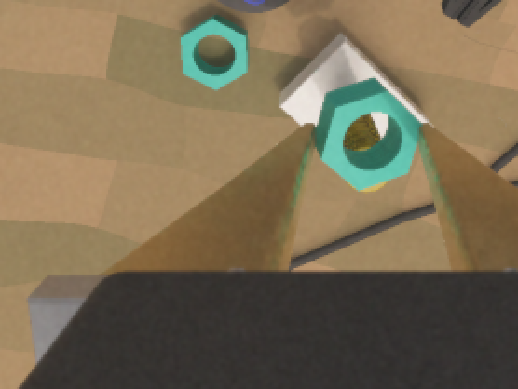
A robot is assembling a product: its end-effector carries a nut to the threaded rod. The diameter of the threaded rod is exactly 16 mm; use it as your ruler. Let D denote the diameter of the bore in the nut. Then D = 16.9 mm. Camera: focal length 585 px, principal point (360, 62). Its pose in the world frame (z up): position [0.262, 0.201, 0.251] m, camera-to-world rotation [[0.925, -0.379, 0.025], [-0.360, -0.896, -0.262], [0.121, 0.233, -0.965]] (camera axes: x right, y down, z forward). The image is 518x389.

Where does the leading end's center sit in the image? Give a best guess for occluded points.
(360, 123)
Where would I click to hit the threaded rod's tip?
(368, 170)
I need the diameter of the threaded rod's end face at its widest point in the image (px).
46 px
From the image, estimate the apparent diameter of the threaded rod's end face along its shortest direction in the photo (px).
42 px
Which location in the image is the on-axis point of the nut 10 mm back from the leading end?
(369, 136)
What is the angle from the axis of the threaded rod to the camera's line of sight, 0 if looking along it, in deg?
25 degrees
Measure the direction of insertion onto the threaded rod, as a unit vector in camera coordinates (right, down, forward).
[-0.12, -0.23, 0.96]
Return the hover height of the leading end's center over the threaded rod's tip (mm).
7.6 mm
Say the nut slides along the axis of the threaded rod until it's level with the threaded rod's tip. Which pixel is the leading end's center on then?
(357, 115)
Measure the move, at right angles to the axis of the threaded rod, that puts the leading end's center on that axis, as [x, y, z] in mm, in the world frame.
[-3.5, -18.2, 0.0]
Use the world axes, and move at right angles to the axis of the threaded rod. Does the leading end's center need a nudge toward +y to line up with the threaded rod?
no
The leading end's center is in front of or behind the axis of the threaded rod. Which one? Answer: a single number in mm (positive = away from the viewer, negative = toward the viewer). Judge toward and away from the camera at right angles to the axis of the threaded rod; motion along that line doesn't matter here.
-18.4
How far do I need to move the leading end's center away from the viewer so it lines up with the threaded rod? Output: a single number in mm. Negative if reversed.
18.4
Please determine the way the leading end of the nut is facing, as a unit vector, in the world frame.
[-0.11, 0.08, -0.99]
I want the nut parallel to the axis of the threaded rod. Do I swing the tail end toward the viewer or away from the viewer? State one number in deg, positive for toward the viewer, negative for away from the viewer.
4
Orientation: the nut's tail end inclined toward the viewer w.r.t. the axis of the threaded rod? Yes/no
no
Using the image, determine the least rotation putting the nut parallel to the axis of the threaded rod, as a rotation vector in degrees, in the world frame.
[-4, -7, 0]
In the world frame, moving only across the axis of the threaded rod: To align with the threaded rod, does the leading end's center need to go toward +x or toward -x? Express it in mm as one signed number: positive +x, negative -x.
-3.5
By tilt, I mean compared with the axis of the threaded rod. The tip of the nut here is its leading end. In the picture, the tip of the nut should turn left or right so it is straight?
right
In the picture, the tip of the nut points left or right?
left
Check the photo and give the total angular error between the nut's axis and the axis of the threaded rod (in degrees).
8 degrees
